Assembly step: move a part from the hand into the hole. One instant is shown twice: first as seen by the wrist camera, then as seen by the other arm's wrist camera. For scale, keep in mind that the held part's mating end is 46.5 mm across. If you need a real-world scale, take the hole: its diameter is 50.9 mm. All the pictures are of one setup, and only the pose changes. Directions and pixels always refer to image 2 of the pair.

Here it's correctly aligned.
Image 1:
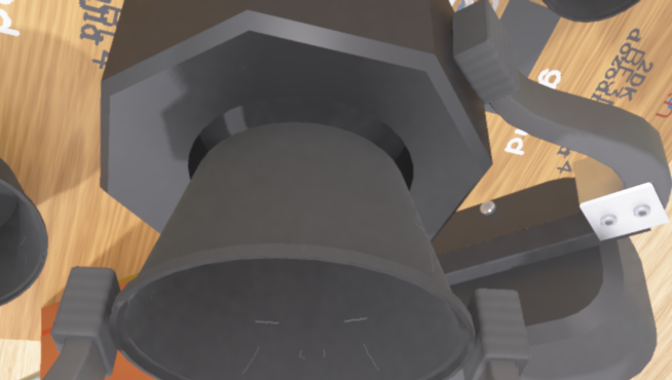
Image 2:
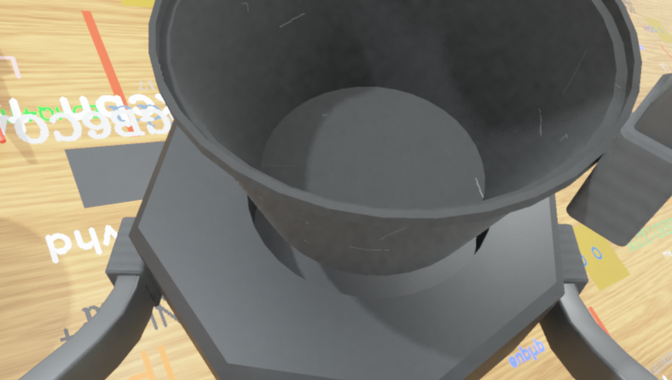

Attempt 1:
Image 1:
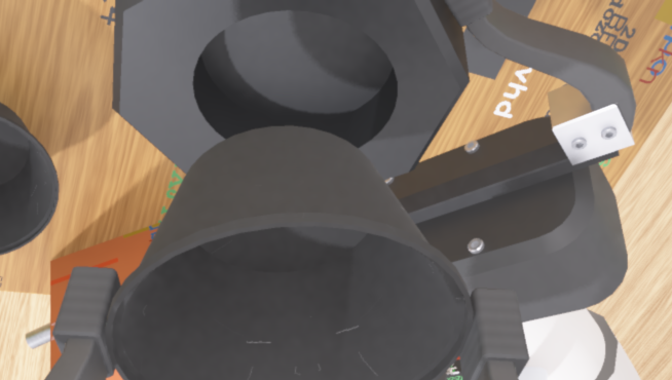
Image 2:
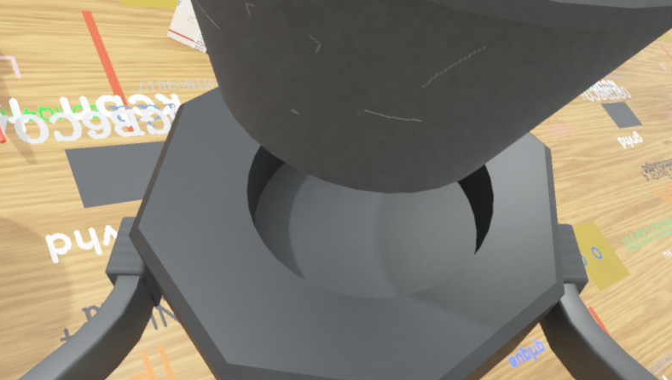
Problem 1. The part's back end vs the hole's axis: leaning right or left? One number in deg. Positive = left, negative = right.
-10
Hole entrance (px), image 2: [370, 184]
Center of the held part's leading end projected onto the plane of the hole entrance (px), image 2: [354, 189]
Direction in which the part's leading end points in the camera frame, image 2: [-0.20, 0.57, 0.80]
